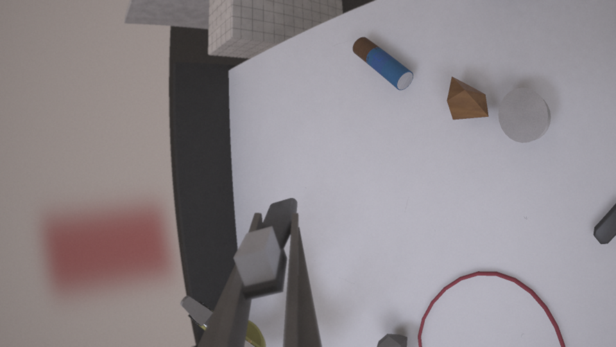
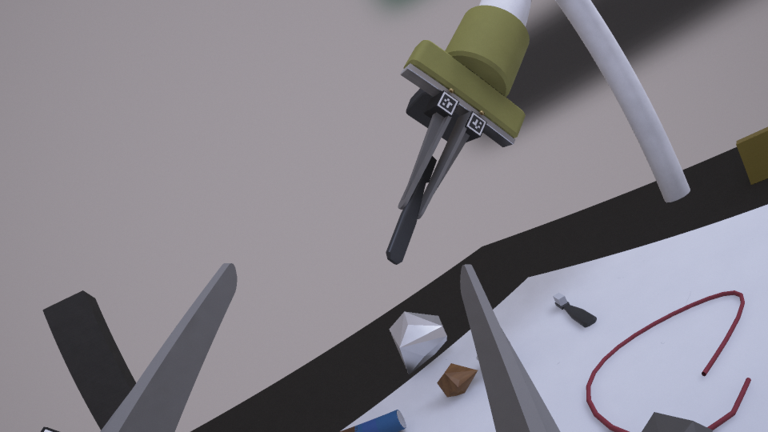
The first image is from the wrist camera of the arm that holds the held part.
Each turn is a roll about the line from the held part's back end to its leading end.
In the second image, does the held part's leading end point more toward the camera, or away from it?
toward
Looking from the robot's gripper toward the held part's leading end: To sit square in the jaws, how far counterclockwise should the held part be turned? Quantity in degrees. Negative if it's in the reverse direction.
-17
